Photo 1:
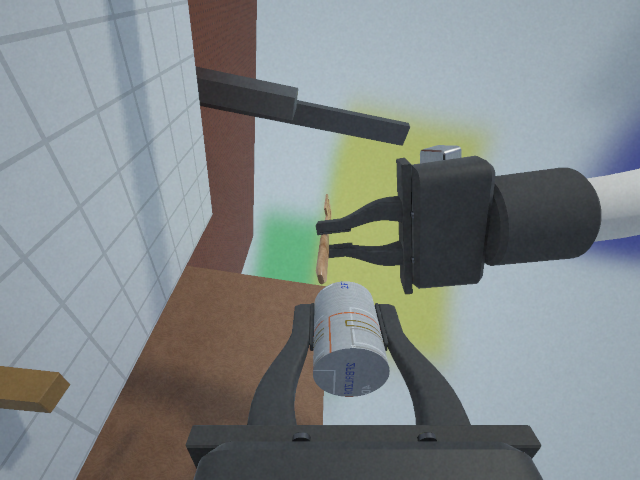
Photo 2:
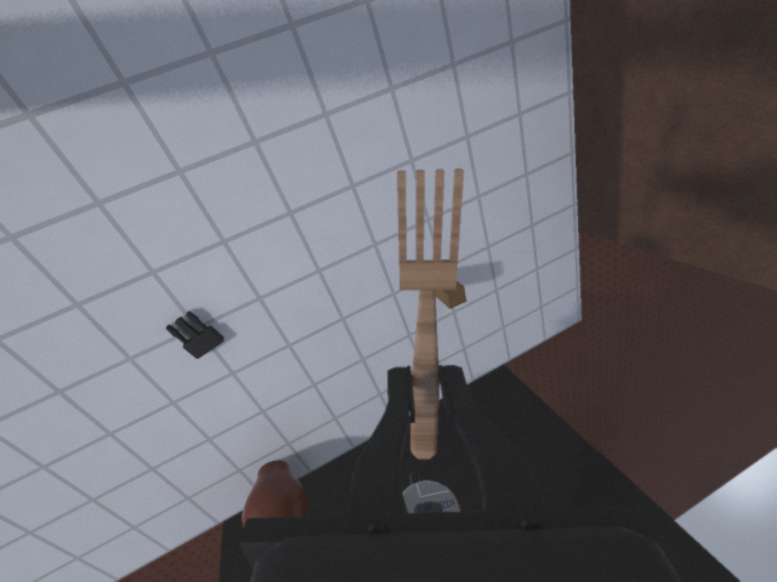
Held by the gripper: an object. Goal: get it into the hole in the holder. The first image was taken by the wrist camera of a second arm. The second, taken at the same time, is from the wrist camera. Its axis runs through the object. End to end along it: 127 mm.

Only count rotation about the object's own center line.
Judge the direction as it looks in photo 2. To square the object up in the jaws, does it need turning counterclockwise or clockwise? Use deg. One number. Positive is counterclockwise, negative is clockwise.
3
